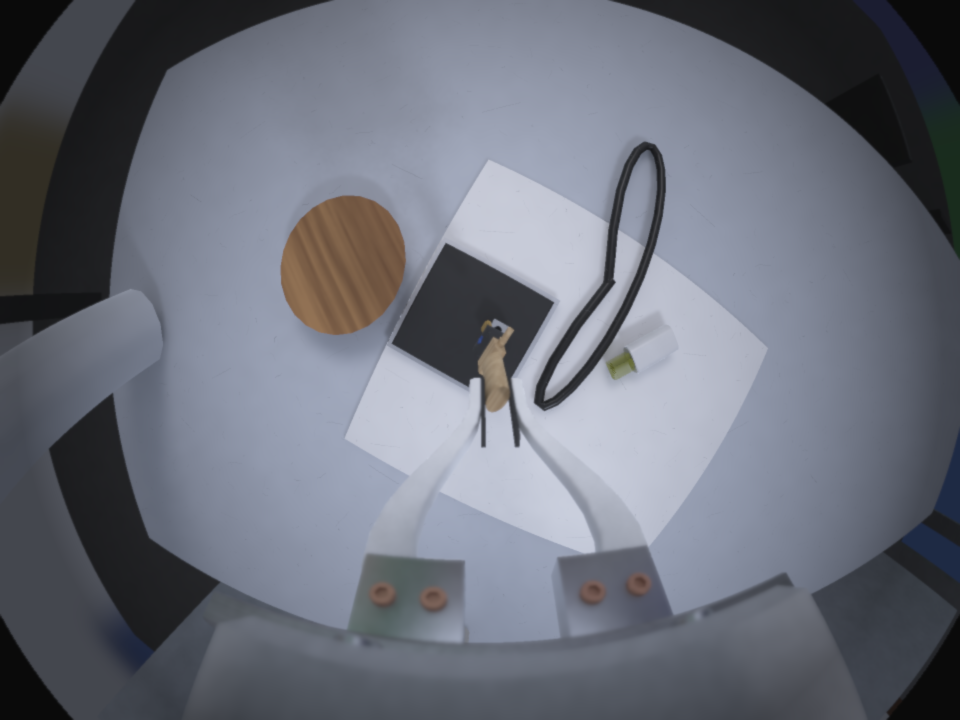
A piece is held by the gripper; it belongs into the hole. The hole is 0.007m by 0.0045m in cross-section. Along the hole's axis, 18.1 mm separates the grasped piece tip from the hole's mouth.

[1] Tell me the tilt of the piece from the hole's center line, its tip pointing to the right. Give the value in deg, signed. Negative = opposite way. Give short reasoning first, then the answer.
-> Tip at [486, 326]
50 mm back along its center line: [493, 373]
If it were straight, that would be at [483, 330]
The difference has a component of 10.8 px to the right
At about 2.9 px/mm, that's 10.8 / 2.9 = 3.7 mm
Its rear end leans asin(3.7 / 50) = 4° that way, so its tip points to the left
So: -4
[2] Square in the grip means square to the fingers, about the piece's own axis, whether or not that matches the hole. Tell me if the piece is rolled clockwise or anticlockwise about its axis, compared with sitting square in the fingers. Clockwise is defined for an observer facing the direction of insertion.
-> Clockwise
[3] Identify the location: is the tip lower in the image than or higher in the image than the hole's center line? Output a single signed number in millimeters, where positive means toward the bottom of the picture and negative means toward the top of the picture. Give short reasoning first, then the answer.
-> Tip at [486, 326], hole at [496, 332]
Gap along the axis ≈ 18.1 mm
Pushed straight in, it lands at [487, 325]
Its miss has a component of 7.2 px toward the top of the picture
Scale that way ≈ 1.85 px/mm
Offset = 7.2 / 1.85 = 3.9 mm
So: -3.9
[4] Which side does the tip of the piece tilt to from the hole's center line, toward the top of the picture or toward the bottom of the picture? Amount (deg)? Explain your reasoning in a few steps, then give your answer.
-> Tip at [486, 326]
50 mm back along its center line: [493, 373]
If it were straight, that would be at [483, 330]
The difference has a component of 44.0 px toward the bottom of the picture
At about 2.89 px/mm, that's 44.0 / 2.89 = 15.2 mm
Its rear end leans asin(15.2 / 50) = 18° that way, so its tip points toward the top of the picture
So: 18° up
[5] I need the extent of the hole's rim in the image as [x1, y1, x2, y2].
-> [491, 326, 501, 338]
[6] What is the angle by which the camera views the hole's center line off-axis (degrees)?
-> 3
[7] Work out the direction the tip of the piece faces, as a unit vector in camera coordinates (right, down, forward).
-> [-0.03, -0.43, 0.90]
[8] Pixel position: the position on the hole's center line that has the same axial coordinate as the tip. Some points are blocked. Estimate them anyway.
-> [496, 334]
